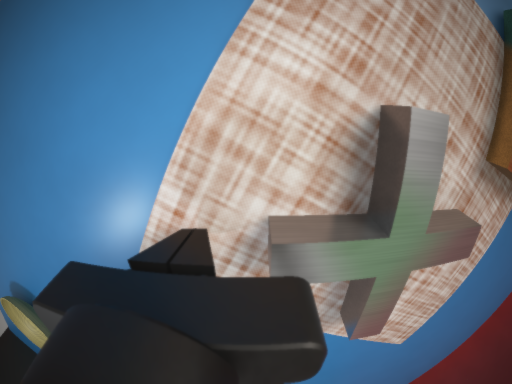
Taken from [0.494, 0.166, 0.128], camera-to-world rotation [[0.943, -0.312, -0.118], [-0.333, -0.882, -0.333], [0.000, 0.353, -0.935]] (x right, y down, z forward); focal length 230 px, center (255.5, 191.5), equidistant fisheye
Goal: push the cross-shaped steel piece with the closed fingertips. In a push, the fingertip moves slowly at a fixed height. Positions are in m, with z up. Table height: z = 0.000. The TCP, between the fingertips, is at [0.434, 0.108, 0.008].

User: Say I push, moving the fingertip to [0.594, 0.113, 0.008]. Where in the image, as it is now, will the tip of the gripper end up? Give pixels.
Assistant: [429, 150]

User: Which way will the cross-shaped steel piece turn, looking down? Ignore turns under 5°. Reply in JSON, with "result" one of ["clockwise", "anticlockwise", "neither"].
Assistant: {"result": "clockwise"}
